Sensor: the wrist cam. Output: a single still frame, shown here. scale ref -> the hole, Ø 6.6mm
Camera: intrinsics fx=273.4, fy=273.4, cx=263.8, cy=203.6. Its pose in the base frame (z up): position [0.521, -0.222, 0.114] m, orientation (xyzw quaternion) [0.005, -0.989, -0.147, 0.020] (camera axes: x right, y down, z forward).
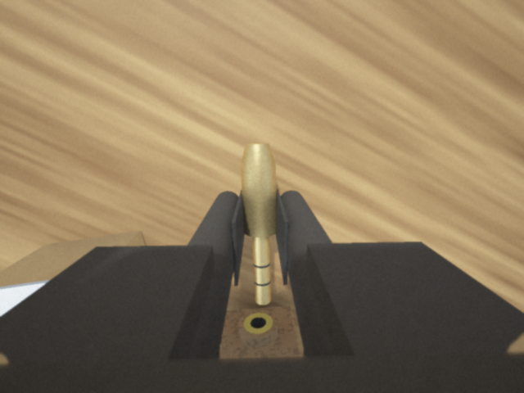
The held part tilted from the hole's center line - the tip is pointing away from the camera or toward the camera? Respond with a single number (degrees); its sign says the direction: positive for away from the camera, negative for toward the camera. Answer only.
-2

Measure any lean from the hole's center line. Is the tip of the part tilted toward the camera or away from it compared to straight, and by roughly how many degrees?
Toward the camera, 2°

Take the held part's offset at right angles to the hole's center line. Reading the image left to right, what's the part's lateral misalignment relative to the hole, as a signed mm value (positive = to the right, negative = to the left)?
+2.6 mm

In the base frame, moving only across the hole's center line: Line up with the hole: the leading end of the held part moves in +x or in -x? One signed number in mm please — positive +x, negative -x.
+2.6

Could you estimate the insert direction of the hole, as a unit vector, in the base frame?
[-0.07, 1.00, 0.00]

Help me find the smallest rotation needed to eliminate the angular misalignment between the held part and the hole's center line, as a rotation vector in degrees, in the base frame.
[-2, 0, 1]

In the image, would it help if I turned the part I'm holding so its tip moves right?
Yes

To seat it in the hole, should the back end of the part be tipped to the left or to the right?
left

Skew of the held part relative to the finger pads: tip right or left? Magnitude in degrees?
1° right
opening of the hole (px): (258, 322)
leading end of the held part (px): (263, 301)
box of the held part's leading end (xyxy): [257, 298, 268, 305]
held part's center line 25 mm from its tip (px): (261, 243)
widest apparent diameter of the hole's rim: 16 px
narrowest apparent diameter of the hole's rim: 11 px
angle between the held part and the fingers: 90°
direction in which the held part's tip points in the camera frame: [0.03, 0.96, 0.26]
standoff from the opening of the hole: 9.5 mm
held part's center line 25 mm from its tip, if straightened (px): (259, 244)
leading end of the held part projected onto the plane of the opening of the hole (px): (264, 321)
